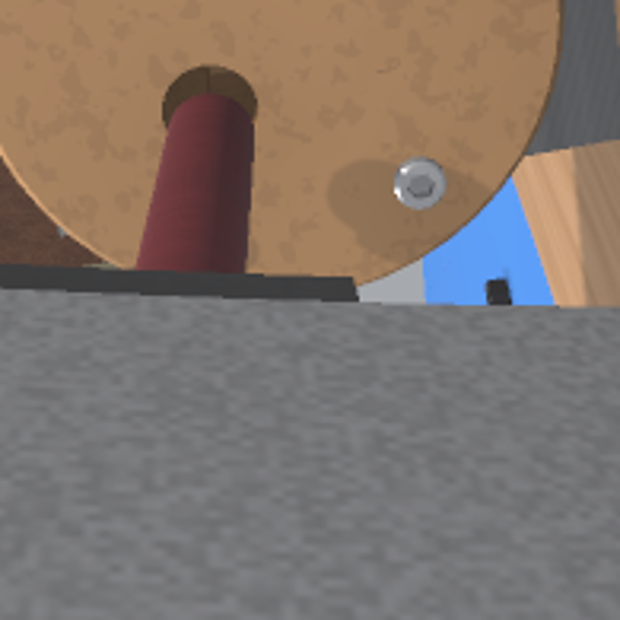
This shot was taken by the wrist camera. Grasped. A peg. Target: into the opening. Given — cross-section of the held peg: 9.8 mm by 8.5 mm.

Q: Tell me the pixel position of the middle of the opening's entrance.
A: [210, 111]
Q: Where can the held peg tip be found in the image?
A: [211, 134]
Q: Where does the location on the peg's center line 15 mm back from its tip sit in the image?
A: [202, 196]
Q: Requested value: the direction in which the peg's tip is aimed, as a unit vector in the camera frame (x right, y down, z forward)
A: [0.08, -0.34, 0.94]
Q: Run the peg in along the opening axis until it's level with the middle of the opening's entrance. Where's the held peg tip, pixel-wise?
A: [212, 120]
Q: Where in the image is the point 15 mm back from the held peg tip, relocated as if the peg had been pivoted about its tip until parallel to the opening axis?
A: [208, 195]
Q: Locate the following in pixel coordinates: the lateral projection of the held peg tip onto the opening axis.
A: [209, 125]
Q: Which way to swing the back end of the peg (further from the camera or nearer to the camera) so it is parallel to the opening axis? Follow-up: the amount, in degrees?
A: 0 deg
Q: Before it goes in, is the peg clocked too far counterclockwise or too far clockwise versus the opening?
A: clockwise
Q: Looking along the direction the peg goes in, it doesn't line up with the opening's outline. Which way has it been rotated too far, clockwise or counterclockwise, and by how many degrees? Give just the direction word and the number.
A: clockwise 14
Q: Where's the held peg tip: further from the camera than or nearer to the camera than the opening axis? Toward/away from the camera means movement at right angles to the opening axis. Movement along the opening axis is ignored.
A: Further
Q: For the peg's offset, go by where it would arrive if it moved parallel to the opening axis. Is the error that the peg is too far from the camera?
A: Yes
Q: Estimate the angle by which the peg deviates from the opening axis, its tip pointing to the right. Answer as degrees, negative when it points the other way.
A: +2
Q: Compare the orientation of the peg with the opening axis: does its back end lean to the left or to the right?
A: Left
